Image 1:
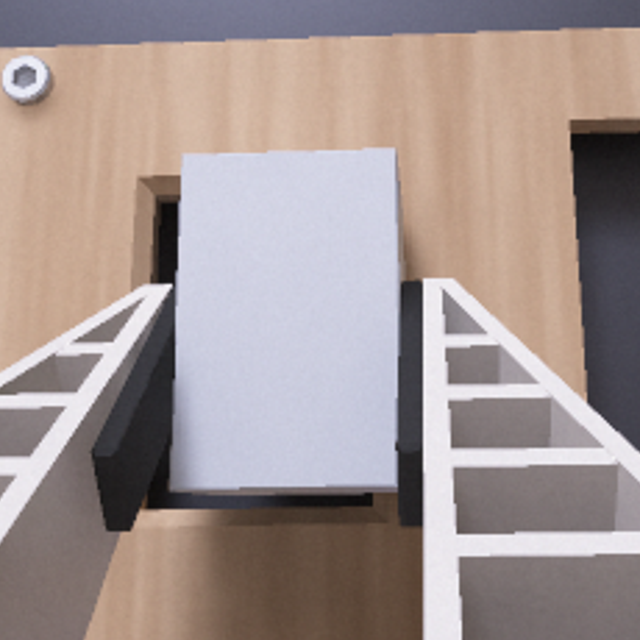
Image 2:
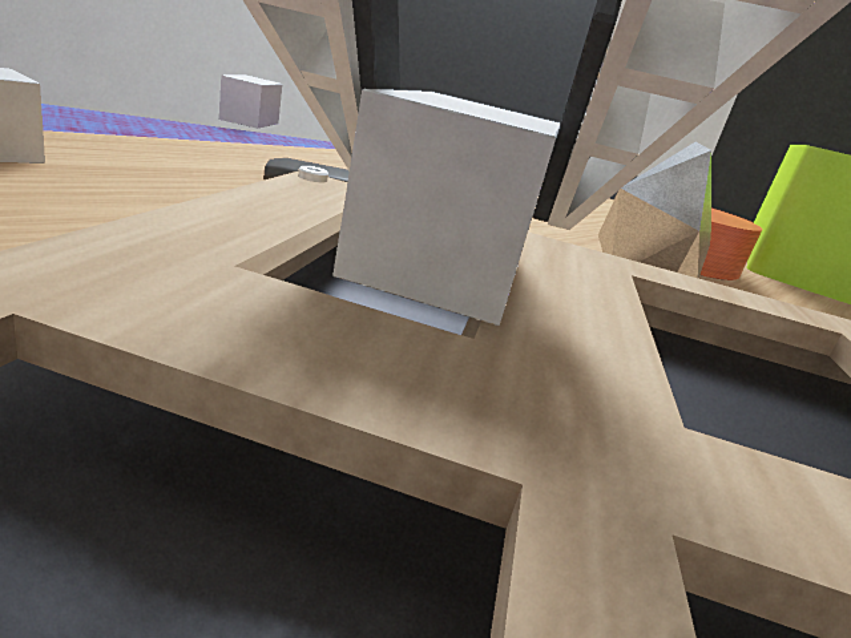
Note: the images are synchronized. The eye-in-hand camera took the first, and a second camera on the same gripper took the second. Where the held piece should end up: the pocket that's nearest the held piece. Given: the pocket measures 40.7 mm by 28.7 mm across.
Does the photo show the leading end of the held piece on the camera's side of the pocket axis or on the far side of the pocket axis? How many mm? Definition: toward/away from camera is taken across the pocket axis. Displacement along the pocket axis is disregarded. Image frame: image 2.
2.7 mm to the camera's side
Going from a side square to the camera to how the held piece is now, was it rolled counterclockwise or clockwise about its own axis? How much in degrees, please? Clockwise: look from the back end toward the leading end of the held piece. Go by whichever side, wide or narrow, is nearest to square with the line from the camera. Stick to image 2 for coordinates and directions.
8 degrees clockwise
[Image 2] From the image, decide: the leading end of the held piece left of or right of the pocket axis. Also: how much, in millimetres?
7.0 mm right
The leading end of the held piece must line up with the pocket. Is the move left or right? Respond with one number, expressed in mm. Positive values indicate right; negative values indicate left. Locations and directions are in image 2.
-7.0
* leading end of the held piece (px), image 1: x=313, y=349
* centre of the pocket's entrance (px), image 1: x=256, y=341
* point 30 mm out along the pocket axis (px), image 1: x=203, y=290
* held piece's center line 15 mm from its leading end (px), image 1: x=297, y=328
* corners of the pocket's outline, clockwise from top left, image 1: x=150, y=190, x=368, y=184, x=371, y=506, x=135, y=510
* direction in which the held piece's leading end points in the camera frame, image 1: [0.04, 0.25, 0.97]
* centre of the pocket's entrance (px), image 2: x=399, y=256
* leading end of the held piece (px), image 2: x=441, y=265
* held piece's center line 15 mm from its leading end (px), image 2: x=464, y=170
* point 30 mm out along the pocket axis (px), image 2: x=440, y=57
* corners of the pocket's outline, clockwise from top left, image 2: x=255, y=266, x=359, y=210, x=498, y=249, x=461, y=328
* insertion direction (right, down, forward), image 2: [-0.21, 0.89, 0.41]
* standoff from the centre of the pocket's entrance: 1.1 mm
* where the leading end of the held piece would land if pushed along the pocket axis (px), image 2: x=440, y=271
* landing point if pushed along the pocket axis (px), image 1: x=314, y=351
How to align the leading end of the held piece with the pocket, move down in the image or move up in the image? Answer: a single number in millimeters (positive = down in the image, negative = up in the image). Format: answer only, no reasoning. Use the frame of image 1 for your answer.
-1.3
